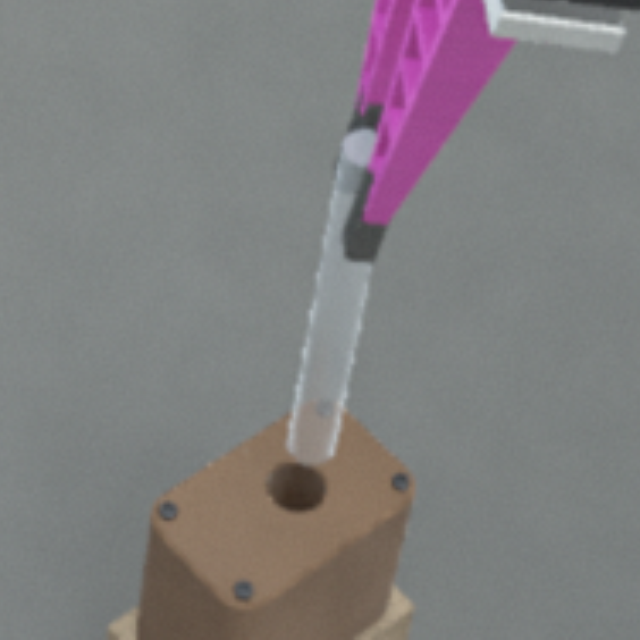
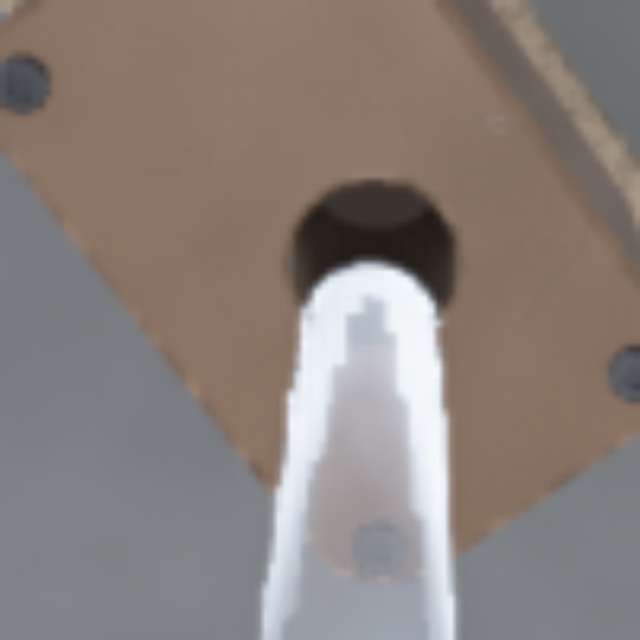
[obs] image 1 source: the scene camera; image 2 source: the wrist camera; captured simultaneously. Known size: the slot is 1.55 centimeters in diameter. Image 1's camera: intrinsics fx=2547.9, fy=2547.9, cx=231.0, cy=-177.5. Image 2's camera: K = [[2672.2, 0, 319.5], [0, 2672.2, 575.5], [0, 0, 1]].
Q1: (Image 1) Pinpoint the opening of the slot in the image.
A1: (296, 485)

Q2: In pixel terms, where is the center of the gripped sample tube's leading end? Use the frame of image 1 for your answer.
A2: (310, 447)

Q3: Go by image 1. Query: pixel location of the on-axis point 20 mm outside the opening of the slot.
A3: (306, 436)

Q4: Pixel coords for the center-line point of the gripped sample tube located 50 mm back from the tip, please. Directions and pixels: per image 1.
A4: (336, 316)

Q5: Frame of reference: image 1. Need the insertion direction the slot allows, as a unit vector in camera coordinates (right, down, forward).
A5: [-0.10, 0.78, 0.62]

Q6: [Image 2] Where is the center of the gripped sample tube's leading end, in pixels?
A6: (369, 329)

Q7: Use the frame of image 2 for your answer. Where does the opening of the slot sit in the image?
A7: (373, 265)

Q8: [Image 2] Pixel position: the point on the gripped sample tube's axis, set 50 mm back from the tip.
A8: (362, 524)

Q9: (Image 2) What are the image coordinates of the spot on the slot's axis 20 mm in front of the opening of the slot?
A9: (371, 323)

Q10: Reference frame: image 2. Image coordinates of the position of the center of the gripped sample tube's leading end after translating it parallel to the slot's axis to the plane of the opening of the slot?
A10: (371, 283)

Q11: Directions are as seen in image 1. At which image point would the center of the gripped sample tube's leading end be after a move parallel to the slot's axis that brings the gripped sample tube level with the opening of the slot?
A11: (303, 486)

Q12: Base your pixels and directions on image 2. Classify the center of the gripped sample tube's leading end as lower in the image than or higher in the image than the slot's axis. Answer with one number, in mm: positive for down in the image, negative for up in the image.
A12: 2

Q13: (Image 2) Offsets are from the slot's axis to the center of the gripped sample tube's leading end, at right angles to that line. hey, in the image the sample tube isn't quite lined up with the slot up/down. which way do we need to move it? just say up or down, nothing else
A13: up
